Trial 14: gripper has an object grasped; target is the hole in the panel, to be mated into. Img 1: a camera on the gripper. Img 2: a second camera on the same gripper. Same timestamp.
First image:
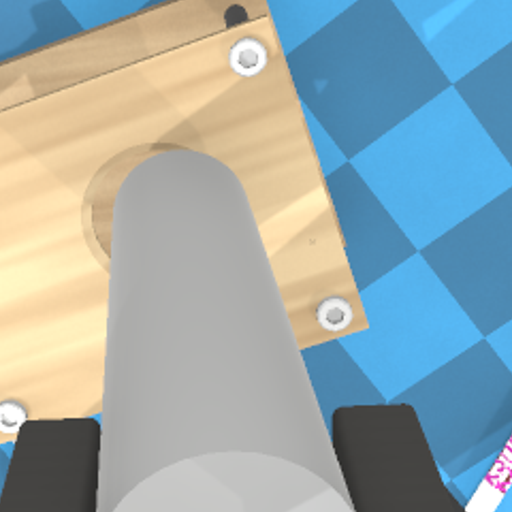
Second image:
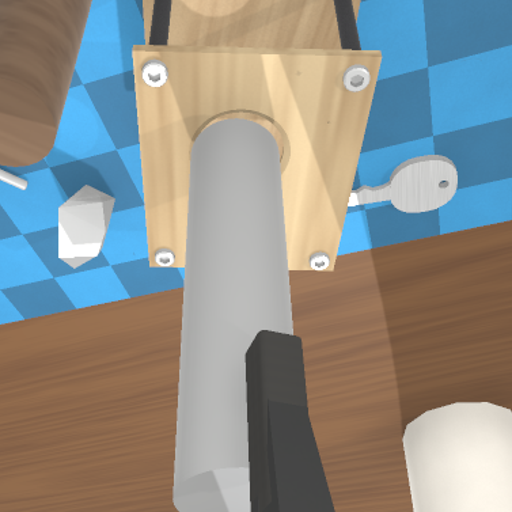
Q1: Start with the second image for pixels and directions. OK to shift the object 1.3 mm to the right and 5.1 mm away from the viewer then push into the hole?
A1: No. Swing the object's back end 3° away from the viewer, pivoting on its tip. Then make that move, and slide it straight in.
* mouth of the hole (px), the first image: (158, 218)
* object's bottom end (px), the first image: (181, 216)
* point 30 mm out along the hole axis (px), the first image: (154, 277)
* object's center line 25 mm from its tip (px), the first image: (187, 264)
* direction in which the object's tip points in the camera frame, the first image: [-0.02, -0.33, 0.94]
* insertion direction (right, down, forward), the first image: [0.03, -0.34, 0.94]
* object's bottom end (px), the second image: (234, 158)
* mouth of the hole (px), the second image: (239, 153)
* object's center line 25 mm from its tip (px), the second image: (235, 217)
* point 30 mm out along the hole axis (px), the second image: (240, 227)
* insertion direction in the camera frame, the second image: [0.02, -0.82, 0.58]
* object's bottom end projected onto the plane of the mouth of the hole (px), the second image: (234, 139)
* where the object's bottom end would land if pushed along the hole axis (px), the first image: (181, 202)
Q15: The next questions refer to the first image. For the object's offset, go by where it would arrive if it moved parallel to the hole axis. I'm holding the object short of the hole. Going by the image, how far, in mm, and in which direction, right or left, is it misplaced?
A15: 4.0 mm, right
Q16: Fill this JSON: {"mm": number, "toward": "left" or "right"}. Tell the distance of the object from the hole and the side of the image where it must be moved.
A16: {"mm": 4.0, "toward": "left"}
